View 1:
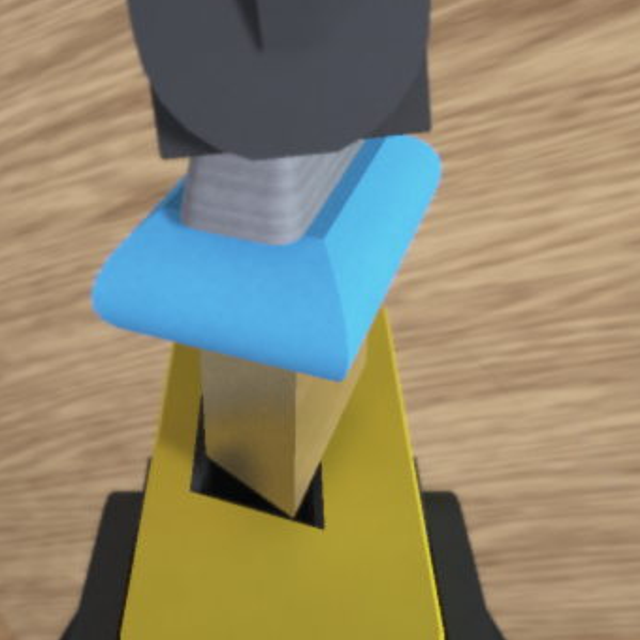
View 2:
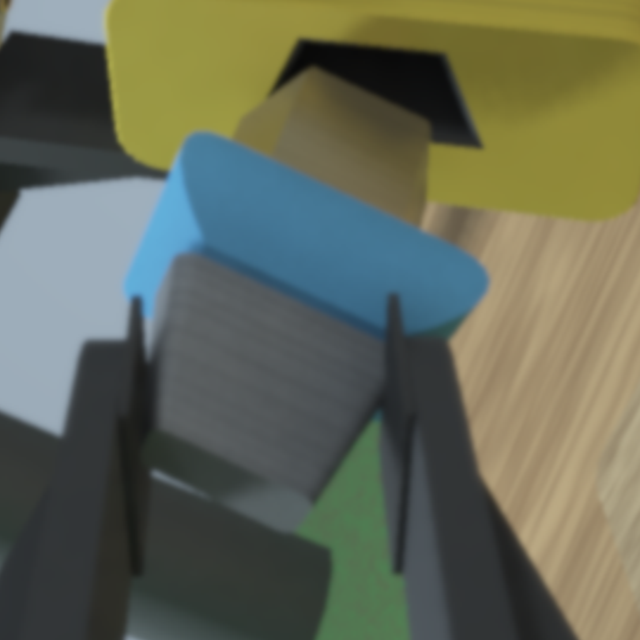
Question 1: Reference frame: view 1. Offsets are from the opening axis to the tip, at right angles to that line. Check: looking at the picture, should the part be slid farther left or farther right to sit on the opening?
Farther left
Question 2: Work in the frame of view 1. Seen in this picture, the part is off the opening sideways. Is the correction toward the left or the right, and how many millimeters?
Toward the left, 2.9 mm
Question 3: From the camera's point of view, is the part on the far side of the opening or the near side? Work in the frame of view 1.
The near side
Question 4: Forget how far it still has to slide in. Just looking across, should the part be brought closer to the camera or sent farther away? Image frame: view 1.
farther away
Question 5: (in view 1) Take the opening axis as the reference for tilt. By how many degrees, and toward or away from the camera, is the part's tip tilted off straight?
5 degrees, away from the camera.
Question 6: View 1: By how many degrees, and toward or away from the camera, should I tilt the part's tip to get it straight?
5 degrees, toward the camera.
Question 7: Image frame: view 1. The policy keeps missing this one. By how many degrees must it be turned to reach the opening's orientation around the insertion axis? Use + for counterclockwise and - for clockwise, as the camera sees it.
20°
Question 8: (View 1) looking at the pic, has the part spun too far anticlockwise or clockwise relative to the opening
clockwise
